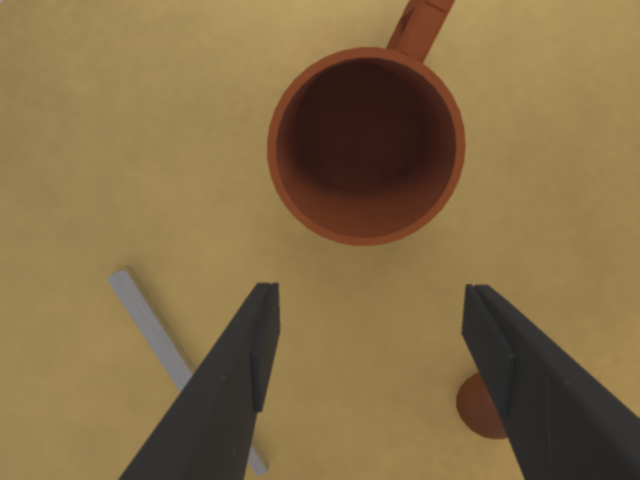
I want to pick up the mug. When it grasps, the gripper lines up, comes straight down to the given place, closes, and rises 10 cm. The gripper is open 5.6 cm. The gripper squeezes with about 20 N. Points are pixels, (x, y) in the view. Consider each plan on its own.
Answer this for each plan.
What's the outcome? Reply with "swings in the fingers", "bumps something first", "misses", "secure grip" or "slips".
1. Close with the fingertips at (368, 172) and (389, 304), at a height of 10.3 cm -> misses
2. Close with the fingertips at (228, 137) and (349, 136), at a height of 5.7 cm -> secure grip
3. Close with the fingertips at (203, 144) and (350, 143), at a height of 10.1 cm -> misses
